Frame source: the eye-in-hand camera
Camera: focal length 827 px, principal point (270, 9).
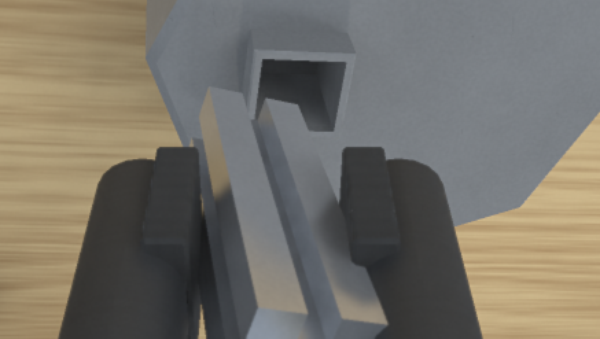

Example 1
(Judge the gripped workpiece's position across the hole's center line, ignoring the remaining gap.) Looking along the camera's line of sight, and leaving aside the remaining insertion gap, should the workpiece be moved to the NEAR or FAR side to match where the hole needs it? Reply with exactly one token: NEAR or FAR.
FAR
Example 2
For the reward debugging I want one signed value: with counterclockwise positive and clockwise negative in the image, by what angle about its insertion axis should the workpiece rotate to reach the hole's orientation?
12°
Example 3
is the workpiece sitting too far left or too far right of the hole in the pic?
too far left
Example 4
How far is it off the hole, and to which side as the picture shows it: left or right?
11.3 mm to the left
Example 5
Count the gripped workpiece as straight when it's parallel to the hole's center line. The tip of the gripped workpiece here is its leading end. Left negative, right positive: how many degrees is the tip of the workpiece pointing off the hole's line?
-4°
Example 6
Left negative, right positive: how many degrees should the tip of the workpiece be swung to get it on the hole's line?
4°
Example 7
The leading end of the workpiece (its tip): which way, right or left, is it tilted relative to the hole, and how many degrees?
Left, 4°
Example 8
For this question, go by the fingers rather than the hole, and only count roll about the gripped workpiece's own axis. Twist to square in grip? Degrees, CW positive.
-18°
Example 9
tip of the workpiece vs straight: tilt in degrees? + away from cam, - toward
+4°
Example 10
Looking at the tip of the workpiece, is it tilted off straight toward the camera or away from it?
Away
